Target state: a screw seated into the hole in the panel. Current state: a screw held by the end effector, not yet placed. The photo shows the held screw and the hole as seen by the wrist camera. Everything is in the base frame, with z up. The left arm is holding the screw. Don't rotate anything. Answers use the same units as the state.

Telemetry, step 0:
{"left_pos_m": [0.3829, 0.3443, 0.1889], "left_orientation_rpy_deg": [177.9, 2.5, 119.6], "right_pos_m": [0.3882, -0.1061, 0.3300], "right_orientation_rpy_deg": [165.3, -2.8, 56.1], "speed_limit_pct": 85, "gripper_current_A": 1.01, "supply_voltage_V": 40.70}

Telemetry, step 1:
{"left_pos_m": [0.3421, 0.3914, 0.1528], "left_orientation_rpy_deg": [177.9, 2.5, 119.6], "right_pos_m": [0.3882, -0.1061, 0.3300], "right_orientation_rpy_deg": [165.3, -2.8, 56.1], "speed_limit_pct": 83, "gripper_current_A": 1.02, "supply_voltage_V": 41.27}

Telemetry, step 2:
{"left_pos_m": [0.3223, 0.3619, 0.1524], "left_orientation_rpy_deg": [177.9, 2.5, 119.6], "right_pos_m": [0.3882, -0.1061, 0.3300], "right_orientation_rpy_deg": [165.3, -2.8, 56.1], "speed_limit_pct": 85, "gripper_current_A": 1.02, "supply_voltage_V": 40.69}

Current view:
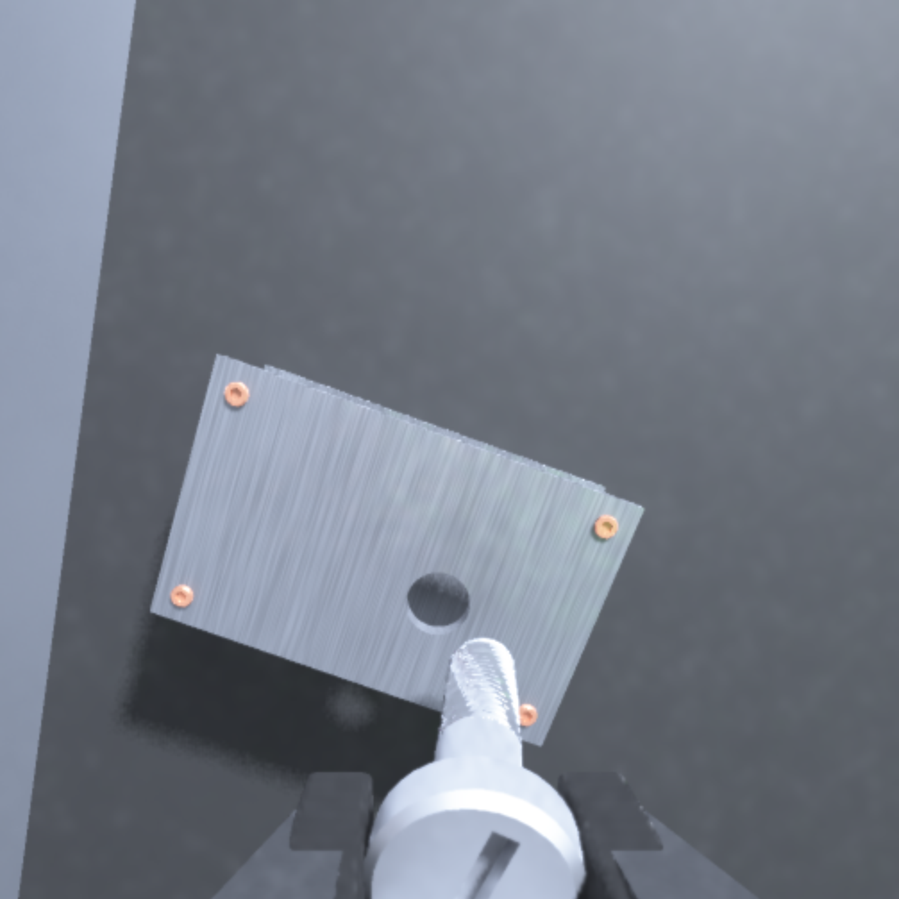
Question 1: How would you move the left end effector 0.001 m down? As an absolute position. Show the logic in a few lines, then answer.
Now at [0.3223, 0.3619, 0.1524]
Move by [0.0000, 0.0000, -0.0010]
x: 0.3223 + 0.0000 = 0.3223
y: 0.3619 + 0.0000 = 0.3619
z: 0.1524 - 0.0010 = 0.1514
Answer: [0.3223, 0.3619, 0.1514]
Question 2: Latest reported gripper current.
1.02 A
